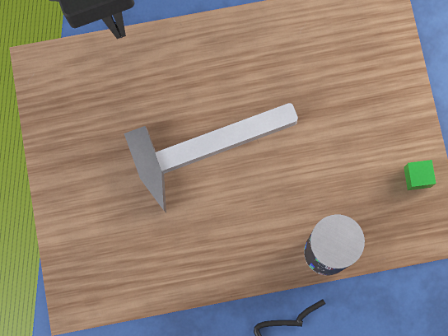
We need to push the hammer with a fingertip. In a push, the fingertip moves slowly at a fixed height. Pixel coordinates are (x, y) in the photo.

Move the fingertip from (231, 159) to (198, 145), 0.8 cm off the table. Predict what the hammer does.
It slides, and turns counterclockwise by about 20° (seen from above).
